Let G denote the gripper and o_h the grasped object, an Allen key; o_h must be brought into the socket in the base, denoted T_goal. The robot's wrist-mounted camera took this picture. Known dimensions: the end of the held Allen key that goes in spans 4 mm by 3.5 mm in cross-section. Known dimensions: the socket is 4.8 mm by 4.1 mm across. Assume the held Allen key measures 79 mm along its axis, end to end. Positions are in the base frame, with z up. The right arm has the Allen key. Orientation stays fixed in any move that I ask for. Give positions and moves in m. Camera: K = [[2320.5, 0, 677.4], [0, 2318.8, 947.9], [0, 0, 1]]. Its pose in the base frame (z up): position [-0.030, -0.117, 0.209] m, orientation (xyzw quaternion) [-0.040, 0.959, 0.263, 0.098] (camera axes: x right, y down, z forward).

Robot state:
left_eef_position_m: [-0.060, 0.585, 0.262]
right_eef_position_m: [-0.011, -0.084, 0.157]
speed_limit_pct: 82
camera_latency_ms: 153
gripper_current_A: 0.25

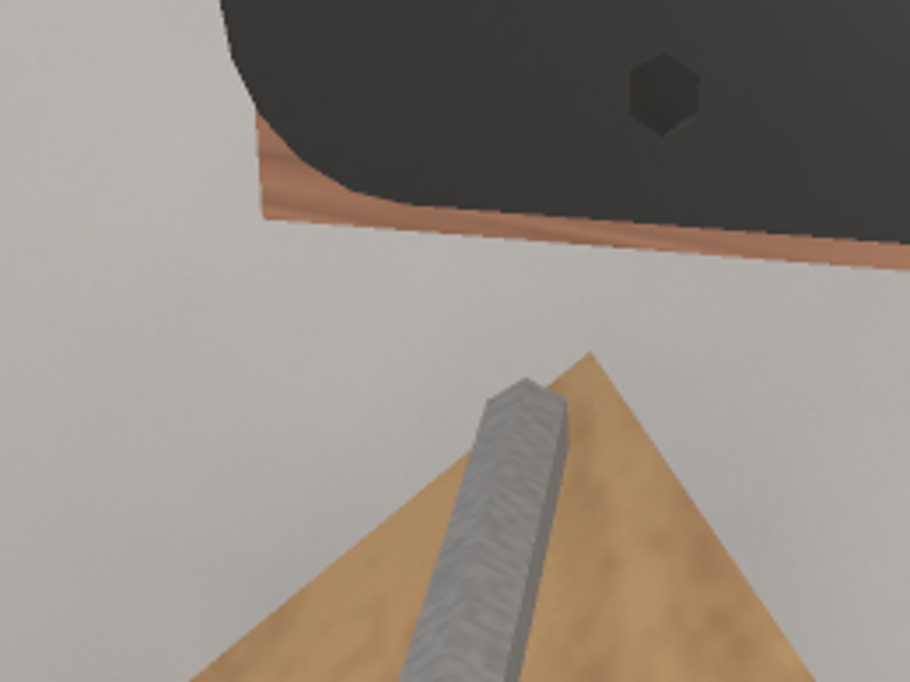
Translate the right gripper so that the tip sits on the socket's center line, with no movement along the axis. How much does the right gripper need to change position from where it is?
[0.004, -0.005, 0.000]
